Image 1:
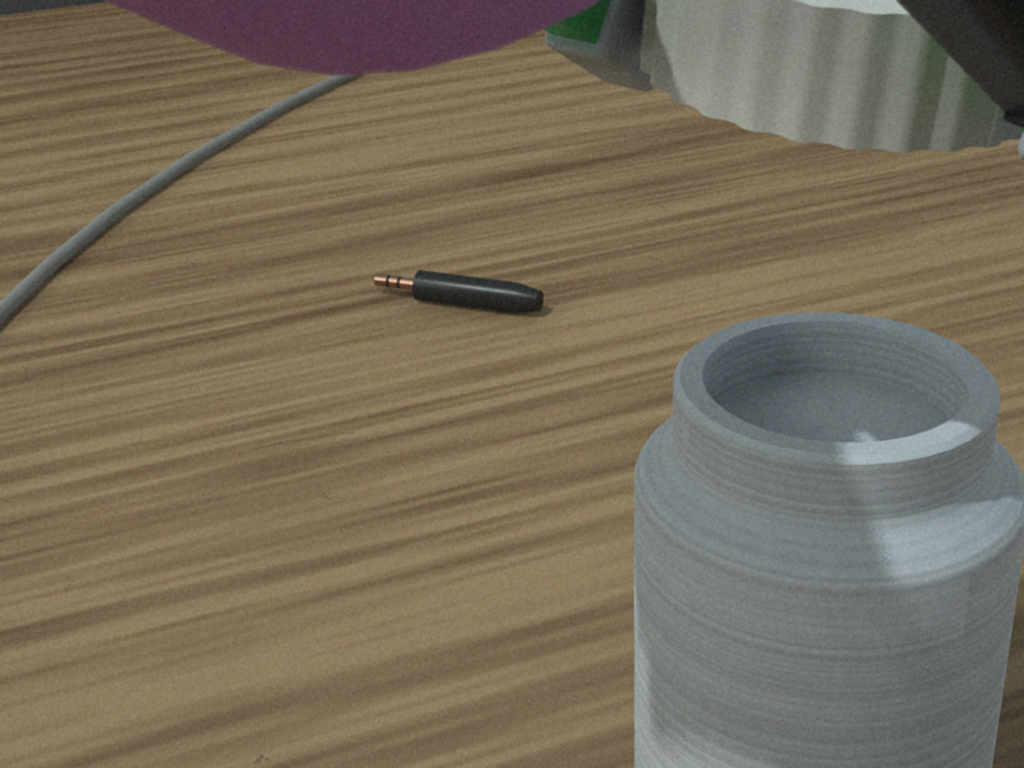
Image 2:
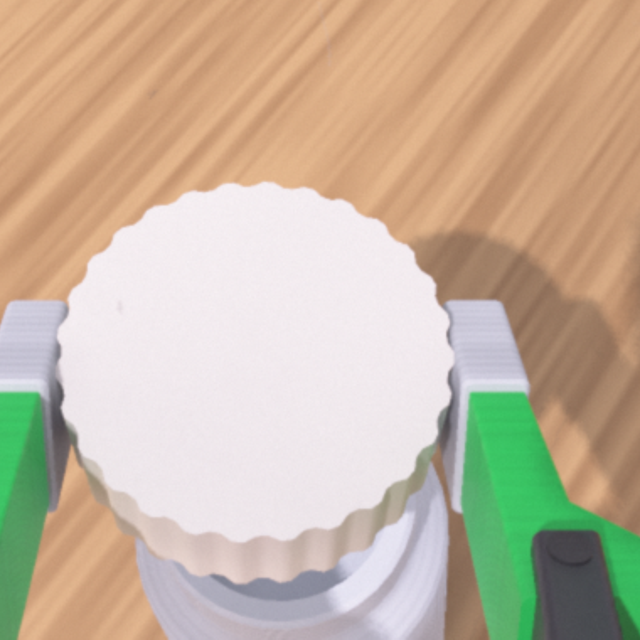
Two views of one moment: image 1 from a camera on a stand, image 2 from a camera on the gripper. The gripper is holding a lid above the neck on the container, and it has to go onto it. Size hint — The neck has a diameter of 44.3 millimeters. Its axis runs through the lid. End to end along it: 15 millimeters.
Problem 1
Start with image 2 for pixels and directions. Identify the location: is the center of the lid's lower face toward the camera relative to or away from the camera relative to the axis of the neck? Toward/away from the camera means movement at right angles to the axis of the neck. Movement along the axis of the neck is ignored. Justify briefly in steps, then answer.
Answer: Image 2: bottom at (255,396), neck at (282,489)
Image 1: bottom at (845,75), neck at (833,377)
Let g be the gap along the axis, d the offset away from image 2's camera, and s the offset to the right in image 2
s ≈ -0.7 mm
In image 2 it looks 12.7 mm out along the axis: 0.37 g + 0.93 d = 12.7
In image 1 it looks 37.1 mm out along the axis: 0.89 g + 0.45 d - 0.05 s = 37.1
Solving: g = 43.5 mm, d = -3.6 mm
So: Toward

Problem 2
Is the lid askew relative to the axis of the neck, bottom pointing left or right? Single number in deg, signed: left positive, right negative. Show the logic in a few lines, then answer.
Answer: Bottom at (255,396)
10 mm back along its center line: (254,362)
If it were straight, that would be at (247,362)
The difference has a component of 7.5 px right
At about 7.66 px/mm, that's 7.5 / 7.66 = 1.0 mm
Its rear end leans asin(1.0 / 10) = 6° that way, so its bottom points left
So: 6
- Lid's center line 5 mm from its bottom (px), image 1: (852,35)
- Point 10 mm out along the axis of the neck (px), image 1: (838,311)
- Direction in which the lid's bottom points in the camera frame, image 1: [-0.05, 0.86, 0.51]
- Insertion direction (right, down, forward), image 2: [0.10, 0.61, 0.79]
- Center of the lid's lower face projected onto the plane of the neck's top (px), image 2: (282,511)
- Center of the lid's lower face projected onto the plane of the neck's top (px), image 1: (824,388)

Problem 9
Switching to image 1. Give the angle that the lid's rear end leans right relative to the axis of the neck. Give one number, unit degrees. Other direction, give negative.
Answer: 5

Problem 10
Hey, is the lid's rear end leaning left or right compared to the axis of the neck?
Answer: Right
